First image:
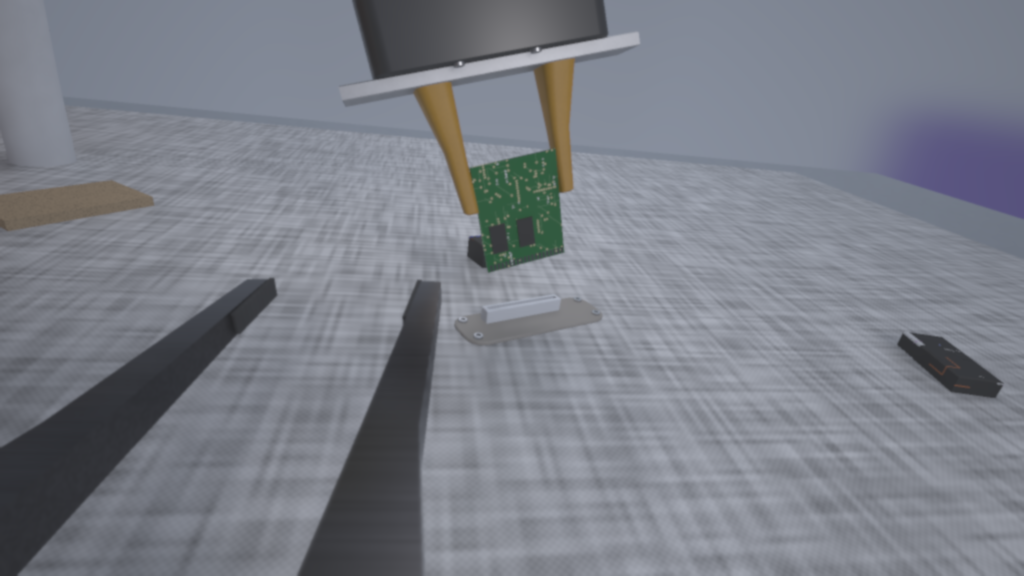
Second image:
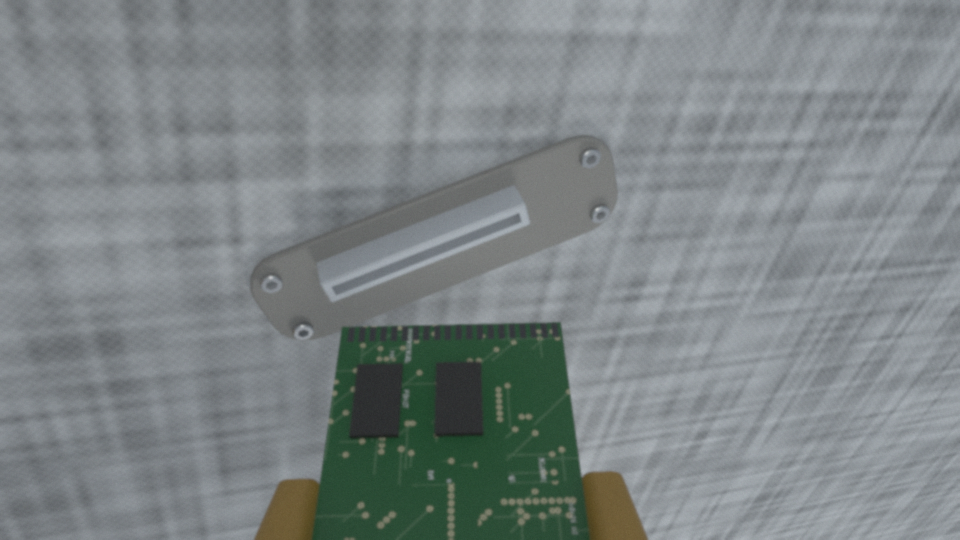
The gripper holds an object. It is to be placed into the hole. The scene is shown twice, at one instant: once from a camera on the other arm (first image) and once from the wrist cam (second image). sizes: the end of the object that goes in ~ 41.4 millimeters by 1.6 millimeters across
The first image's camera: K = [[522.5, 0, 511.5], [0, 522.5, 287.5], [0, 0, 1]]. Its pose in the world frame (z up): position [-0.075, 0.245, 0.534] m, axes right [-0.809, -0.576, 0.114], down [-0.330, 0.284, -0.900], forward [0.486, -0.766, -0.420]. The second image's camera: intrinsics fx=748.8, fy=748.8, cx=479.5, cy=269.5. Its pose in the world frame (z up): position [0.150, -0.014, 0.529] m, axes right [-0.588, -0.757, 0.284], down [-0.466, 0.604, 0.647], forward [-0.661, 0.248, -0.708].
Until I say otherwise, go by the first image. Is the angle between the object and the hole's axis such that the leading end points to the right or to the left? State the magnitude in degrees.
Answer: Right, 13°
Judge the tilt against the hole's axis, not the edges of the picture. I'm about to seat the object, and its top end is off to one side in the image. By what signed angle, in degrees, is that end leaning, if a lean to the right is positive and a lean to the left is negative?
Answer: -13°
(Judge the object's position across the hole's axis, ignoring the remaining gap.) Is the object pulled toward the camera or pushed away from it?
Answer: pushed
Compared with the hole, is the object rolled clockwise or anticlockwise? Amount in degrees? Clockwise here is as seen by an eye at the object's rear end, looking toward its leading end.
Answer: Clockwise, 14°
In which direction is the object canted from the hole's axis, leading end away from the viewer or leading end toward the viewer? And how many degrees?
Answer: Away, 8°
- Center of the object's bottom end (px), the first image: [526, 262]
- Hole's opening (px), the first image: [522, 302]
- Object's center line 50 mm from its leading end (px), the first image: [514, 168]
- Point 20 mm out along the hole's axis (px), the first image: [527, 267]
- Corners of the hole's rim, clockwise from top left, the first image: [486, 307], [553, 295], [556, 297], [489, 309]
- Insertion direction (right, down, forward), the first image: [-0.11, 0.90, 0.42]
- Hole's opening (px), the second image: [427, 254]
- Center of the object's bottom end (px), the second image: [451, 326]
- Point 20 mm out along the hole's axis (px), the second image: [451, 319]
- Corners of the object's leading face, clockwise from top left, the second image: [342, 325], [559, 321], [559, 326], [343, 331]
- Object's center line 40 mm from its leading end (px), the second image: [451, 525]
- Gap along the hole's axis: 22.5 mm
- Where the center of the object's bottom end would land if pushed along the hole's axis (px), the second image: [424, 251]
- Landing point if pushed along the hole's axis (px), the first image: [521, 301]
